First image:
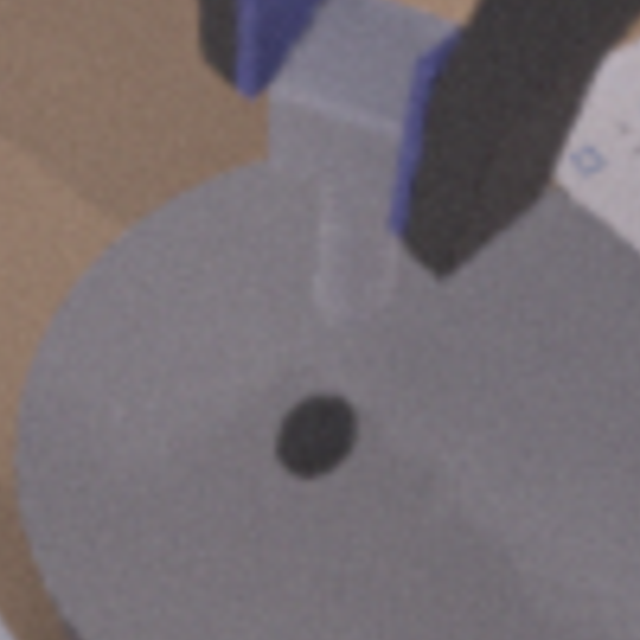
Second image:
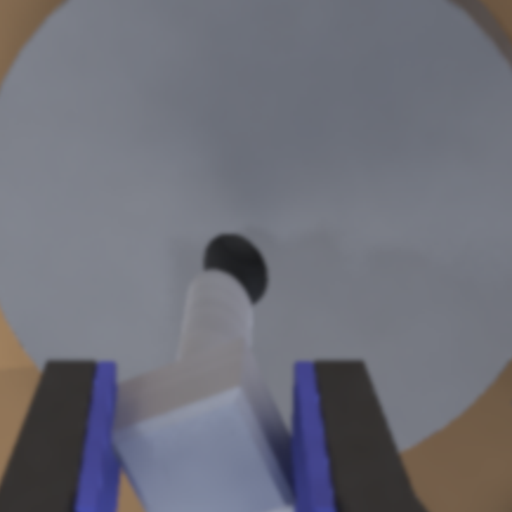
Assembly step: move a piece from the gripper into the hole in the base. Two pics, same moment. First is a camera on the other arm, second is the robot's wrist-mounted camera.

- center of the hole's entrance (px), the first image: x=317, y=435
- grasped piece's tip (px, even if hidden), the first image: x=354, y=292
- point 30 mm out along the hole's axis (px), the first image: x=304, y=300
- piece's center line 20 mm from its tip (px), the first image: x=363, y=191
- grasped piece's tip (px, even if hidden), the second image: x=220, y=305
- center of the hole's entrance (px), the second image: x=235, y=270
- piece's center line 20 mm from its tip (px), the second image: x=212, y=374
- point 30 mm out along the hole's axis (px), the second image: x=209, y=364
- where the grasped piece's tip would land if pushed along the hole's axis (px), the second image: x=242, y=230
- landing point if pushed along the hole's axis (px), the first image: x=361, y=406

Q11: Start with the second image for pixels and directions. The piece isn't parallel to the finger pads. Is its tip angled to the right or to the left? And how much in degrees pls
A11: 3 deg right

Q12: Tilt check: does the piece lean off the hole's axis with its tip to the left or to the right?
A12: left

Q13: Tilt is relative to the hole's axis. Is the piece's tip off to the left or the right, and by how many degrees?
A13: The left, 4°

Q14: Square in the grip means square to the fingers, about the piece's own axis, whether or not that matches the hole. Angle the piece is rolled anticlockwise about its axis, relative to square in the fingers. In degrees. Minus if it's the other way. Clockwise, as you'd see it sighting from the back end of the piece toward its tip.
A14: 24

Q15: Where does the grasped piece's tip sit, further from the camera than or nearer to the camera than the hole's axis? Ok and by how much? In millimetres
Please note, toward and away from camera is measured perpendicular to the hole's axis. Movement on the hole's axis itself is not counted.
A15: 7 mm nearer

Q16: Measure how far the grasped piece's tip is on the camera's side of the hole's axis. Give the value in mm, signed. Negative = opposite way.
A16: 7

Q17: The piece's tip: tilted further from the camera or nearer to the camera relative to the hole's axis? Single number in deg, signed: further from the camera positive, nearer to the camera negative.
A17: 3

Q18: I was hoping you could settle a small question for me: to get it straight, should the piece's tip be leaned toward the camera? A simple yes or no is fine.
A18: Yes

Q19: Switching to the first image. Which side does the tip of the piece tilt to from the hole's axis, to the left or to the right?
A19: left

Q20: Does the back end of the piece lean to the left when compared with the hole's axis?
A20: no

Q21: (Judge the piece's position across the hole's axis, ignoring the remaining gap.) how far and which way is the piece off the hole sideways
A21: 6 mm right

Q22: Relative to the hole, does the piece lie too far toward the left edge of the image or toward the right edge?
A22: It lies too far toward the right edge.
